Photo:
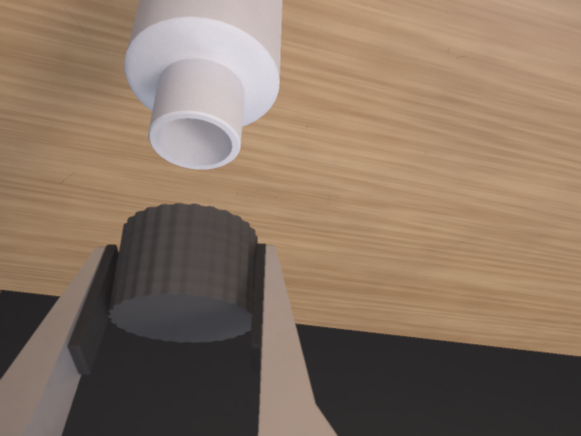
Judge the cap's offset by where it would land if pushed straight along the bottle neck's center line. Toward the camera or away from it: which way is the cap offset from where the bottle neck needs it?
Away
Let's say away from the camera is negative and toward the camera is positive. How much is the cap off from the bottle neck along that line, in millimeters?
-0.9 mm
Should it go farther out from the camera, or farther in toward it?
Farther in toward the camera, 0.9 mm.
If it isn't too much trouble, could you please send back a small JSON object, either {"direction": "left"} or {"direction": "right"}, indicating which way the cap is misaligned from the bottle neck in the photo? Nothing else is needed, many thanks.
{"direction": "right"}
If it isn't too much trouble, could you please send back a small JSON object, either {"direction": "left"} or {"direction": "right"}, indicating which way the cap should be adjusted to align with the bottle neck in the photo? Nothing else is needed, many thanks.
{"direction": "left"}
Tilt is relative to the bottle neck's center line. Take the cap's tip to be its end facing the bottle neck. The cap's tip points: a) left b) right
a
